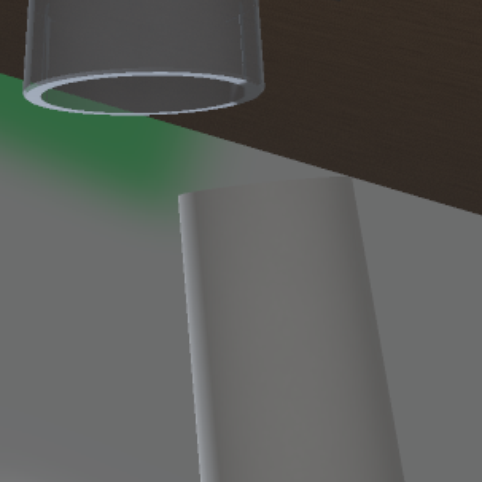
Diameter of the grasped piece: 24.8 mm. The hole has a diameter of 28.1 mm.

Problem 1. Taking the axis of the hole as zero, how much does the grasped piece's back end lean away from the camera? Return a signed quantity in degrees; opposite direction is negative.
0.3
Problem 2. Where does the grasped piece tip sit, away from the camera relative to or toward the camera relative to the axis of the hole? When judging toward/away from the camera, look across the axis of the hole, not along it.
Away
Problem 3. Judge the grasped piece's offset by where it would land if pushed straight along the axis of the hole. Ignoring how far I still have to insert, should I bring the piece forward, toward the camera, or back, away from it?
I should bring it forward.
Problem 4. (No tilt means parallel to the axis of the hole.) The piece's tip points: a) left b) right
a
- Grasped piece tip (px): [264, 187]
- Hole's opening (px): [145, 96]
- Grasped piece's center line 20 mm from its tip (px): [284, 349]
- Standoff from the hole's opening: 0.0116 m
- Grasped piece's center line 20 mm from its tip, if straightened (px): [275, 349]
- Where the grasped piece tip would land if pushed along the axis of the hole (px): [258, 104]
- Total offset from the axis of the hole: 0.0190 m
